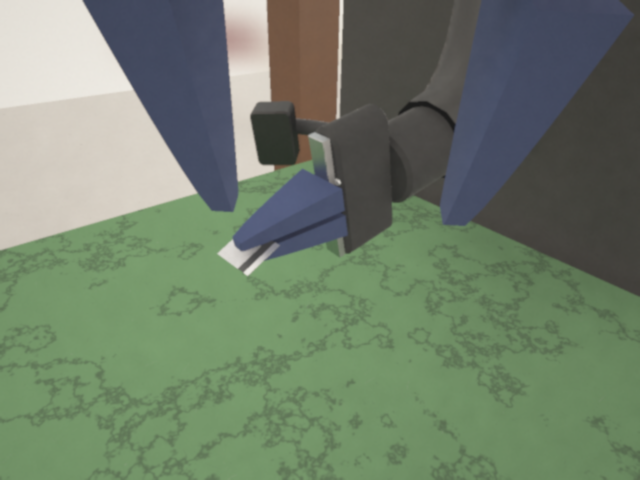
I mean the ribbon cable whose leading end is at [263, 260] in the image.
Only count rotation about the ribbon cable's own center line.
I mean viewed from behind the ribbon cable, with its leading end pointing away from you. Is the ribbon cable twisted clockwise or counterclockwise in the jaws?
clockwise

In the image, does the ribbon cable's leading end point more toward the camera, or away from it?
toward
